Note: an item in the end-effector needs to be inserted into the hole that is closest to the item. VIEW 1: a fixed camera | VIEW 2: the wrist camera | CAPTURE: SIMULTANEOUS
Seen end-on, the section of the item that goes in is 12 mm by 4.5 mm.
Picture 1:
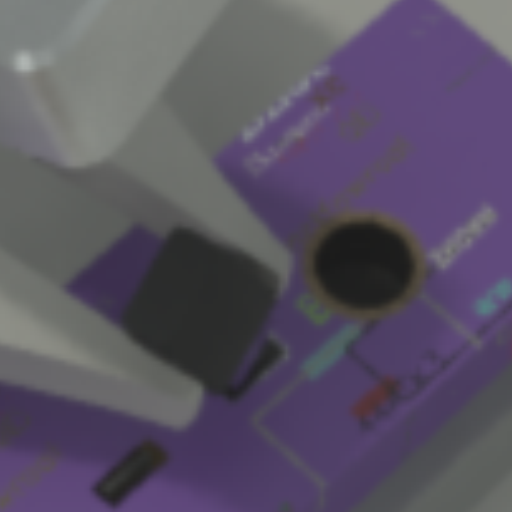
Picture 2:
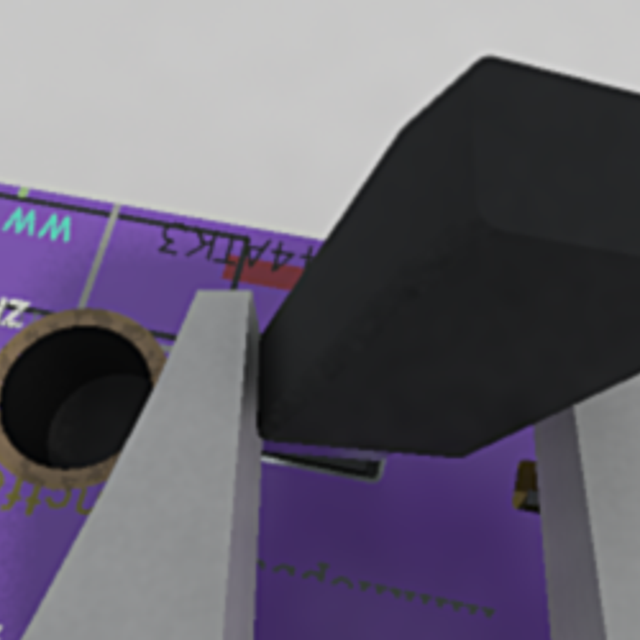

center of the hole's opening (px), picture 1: (249, 367)
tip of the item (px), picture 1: (244, 349)
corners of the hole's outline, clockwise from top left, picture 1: (210, 382), (266, 332), (288, 352), (232, 402)
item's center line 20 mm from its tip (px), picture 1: (214, 323)
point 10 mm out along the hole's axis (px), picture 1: (250, 338)
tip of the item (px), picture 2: (321, 432)
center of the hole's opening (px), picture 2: (320, 444)
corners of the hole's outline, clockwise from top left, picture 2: (266, 409), (386, 433), (376, 479), (254, 455)
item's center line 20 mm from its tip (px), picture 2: (402, 367)
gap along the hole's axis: 6.0 mm
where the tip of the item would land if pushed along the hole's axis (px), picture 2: (325, 451)
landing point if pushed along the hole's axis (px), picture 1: (243, 367)
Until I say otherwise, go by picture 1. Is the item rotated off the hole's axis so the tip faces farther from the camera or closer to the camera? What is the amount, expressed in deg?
16° farther
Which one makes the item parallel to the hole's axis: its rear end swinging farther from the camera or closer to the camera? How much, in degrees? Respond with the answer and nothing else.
16° farther
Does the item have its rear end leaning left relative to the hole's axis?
yes
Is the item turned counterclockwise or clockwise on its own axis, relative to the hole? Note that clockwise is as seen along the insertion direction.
counterclockwise
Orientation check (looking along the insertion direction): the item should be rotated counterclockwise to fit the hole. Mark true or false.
False
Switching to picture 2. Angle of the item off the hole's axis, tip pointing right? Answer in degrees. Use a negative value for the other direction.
-19
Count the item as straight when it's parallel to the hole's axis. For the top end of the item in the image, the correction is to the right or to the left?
left
